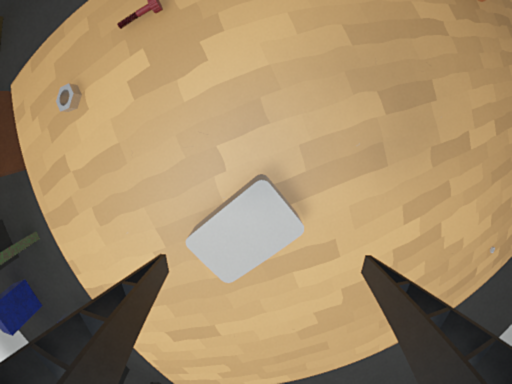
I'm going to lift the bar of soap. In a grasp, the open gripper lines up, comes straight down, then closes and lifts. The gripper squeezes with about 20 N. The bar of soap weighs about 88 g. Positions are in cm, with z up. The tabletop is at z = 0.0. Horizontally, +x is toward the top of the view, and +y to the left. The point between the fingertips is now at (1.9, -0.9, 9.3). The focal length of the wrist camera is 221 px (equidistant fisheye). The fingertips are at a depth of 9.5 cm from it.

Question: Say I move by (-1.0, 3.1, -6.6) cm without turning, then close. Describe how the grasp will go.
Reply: The fingers miss it, and close on air.

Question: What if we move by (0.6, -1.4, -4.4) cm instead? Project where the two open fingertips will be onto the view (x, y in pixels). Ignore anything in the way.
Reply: (212, 218) and (355, 219)

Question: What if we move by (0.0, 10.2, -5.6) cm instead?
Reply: (88, 214) and (186, 221)

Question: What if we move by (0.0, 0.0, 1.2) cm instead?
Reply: (158, 277) and (372, 277)

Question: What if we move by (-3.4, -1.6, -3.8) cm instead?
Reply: (217, 276) and (351, 273)

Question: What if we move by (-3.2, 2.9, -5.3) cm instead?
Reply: (164, 258) and (288, 263)

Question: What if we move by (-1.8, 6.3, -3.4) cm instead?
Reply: (111, 250) and (238, 262)

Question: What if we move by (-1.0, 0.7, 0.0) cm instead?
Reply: (159, 277) and (347, 280)

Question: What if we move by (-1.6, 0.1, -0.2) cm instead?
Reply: (172, 286) and (352, 287)
